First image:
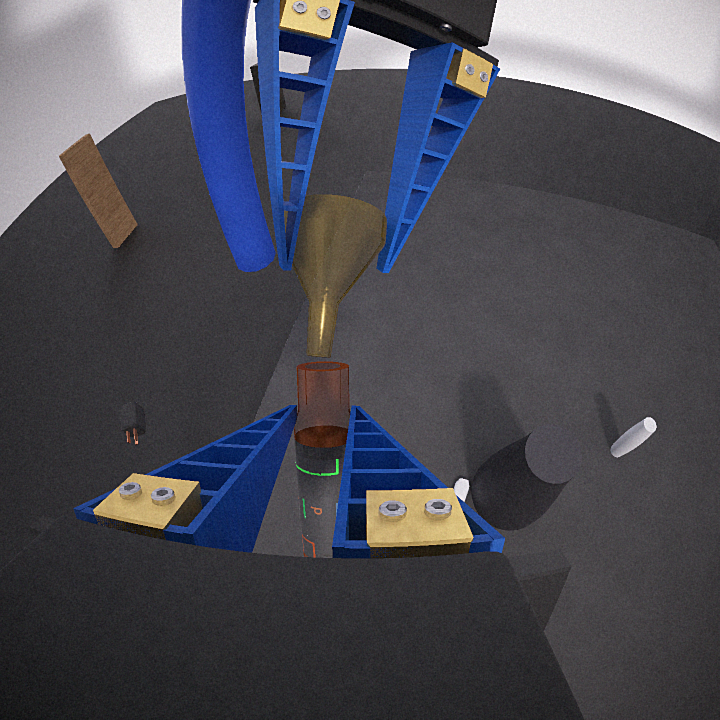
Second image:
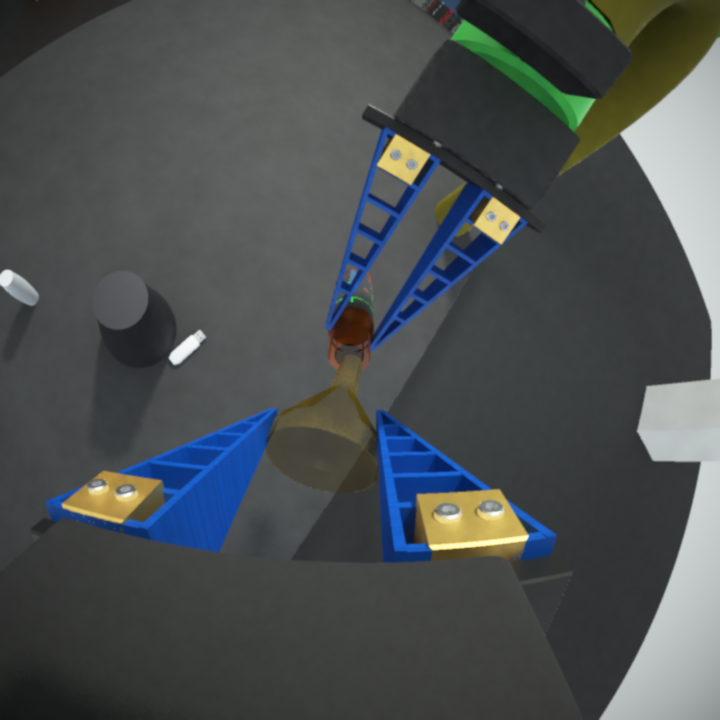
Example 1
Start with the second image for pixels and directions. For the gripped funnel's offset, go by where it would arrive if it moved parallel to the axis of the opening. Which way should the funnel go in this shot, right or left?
It should go left.
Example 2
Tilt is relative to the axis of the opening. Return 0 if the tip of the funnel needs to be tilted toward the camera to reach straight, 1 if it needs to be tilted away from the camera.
1
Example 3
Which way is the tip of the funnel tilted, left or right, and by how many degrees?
Right, 10 degrees
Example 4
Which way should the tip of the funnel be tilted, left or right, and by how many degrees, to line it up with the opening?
Left, 10 degrees
